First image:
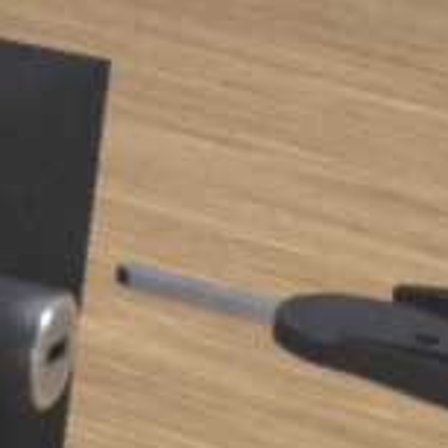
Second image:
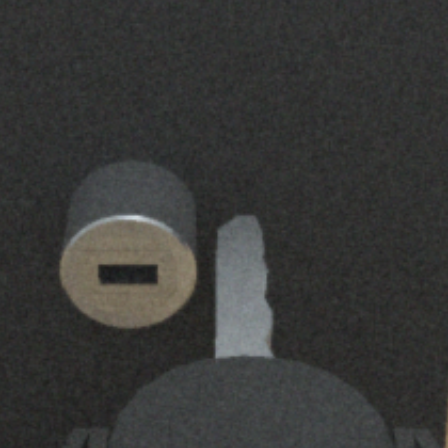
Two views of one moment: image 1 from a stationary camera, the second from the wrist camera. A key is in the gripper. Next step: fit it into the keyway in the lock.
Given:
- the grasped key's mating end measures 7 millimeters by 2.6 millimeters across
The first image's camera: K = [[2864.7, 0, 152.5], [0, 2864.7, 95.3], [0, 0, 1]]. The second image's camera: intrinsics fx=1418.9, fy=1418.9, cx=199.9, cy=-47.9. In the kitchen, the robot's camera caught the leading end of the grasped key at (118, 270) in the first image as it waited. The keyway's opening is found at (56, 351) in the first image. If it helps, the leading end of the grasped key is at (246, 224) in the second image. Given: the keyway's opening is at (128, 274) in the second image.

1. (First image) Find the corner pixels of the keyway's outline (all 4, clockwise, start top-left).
(48, 347), (67, 335), (65, 355), (45, 368)
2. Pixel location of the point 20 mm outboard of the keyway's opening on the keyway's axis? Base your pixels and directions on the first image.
(184, 381)
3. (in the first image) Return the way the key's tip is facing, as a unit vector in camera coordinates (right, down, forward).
[-0.92, -0.22, 0.32]
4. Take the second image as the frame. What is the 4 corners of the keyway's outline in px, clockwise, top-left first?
(98, 264), (157, 264), (157, 284), (98, 284)
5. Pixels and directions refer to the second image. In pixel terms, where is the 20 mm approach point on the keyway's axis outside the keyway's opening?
(120, 379)
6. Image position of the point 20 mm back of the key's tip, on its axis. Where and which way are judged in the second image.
(248, 332)
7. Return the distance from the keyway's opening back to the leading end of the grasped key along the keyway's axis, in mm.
3
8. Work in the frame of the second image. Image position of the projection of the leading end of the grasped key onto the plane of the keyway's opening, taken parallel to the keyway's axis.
(245, 211)
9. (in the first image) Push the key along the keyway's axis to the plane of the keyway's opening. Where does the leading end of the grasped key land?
(100, 266)
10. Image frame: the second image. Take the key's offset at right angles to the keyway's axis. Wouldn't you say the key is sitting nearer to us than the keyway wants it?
Yes
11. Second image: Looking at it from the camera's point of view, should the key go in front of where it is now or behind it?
behind
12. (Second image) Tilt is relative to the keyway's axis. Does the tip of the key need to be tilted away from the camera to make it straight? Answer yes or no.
yes
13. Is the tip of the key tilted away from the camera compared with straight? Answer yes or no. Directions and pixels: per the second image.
no
